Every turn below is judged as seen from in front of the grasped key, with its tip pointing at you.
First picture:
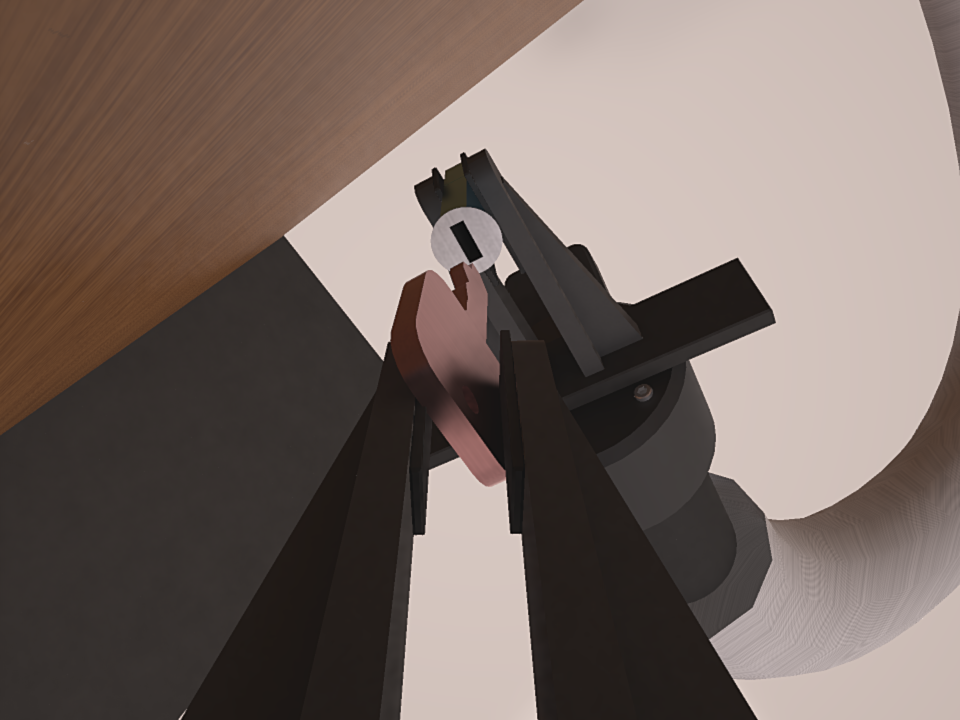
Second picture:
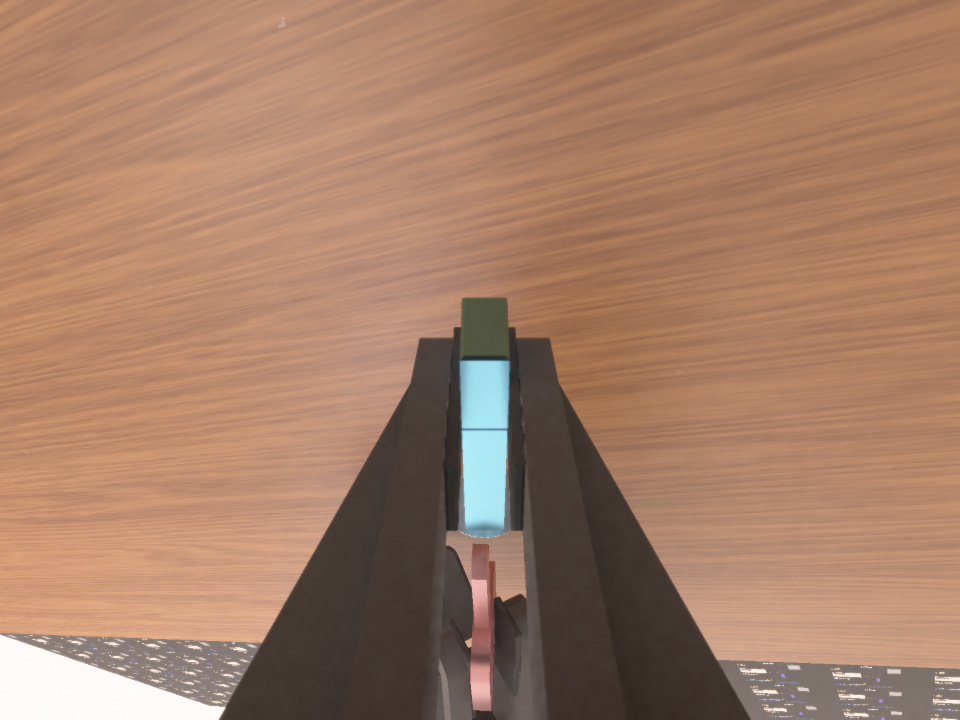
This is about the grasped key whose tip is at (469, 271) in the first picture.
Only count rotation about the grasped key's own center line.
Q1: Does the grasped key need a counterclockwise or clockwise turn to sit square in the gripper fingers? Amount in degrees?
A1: 31° counterclockwise

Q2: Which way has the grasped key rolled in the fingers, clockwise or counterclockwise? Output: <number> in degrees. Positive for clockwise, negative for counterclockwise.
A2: 31
